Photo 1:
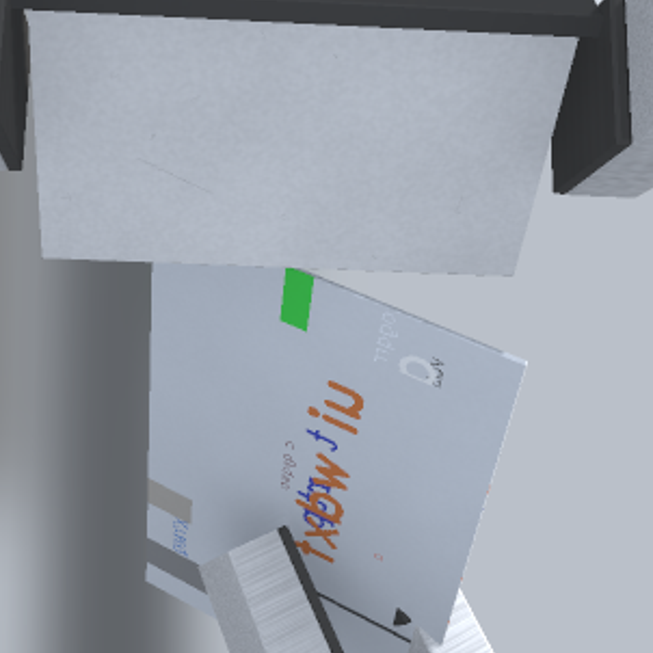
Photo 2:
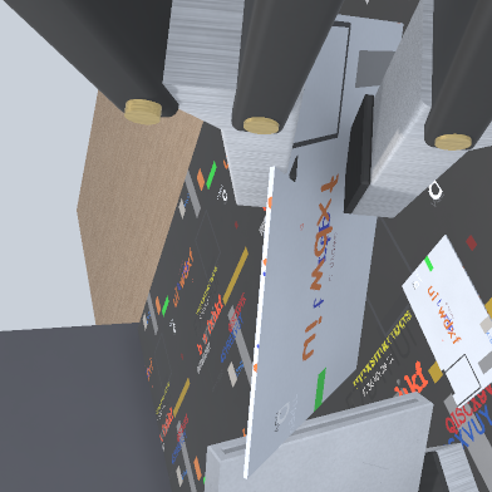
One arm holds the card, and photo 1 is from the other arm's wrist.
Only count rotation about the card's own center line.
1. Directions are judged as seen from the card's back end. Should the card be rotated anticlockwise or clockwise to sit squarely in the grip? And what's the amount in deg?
30 deg anticlockwise
